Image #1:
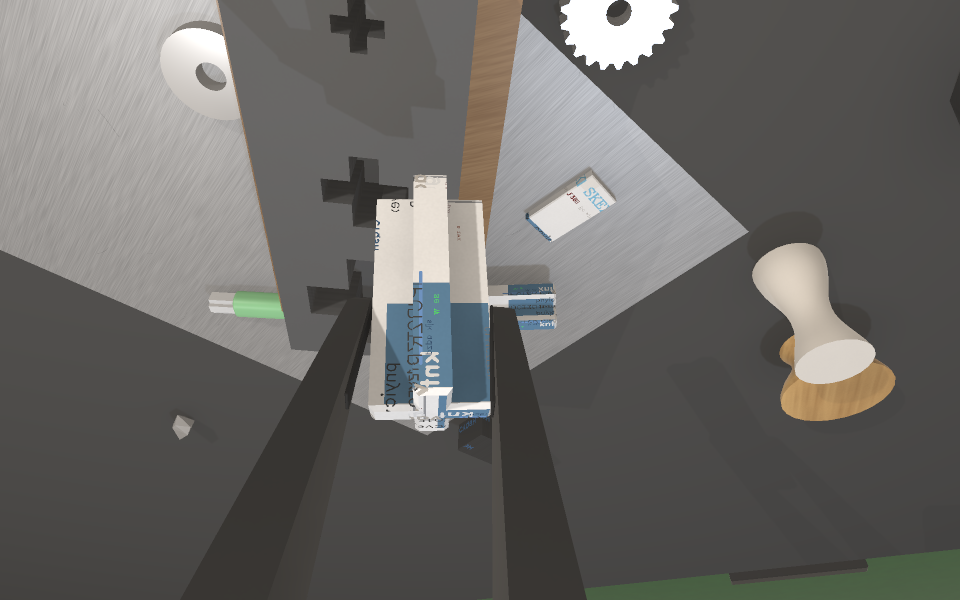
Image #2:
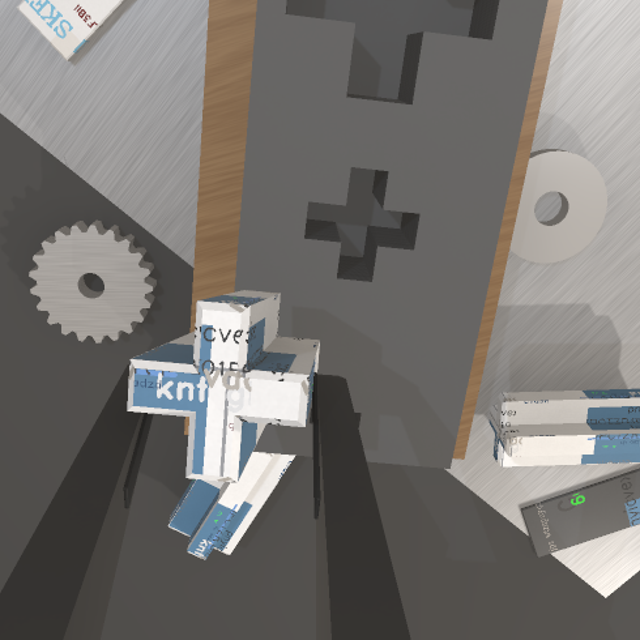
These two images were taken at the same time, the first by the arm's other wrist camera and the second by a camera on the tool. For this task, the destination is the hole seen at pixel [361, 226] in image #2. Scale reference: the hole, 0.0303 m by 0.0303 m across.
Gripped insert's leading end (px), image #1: (429, 206)
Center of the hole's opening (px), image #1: (365, 194)
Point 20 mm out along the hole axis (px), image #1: (355, 231)
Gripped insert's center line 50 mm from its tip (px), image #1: (431, 371)
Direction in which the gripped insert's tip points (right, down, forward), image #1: [-0.05, -0.88, 0.48]
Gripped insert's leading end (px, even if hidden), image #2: (258, 352)
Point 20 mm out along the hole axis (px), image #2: (369, 242)
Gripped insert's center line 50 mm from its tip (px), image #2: (226, 384)
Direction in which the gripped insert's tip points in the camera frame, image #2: [0.05, -0.13, 0.99]
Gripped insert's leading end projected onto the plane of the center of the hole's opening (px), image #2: (263, 306)
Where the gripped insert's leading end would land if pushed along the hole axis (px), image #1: (438, 138)
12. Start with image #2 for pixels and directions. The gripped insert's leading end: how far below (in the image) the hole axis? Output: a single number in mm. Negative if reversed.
22.6
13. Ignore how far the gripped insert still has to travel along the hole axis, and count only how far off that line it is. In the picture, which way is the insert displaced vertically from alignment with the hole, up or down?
Down
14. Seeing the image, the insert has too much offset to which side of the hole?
The left
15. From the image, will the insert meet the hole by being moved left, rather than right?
No
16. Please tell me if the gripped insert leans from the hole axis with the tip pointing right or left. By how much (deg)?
Right, 3.9°
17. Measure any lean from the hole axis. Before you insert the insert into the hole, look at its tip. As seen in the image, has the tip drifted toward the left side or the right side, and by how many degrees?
The right side, 3.9 degrees
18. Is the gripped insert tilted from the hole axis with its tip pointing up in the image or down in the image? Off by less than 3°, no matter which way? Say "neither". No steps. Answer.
Down
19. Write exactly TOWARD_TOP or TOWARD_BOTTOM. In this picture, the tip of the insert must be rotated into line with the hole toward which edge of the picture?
TOWARD_TOP
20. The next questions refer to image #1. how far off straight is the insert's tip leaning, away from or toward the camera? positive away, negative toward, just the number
-13.2°
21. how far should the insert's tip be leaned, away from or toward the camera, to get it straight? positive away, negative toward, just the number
+13.2°
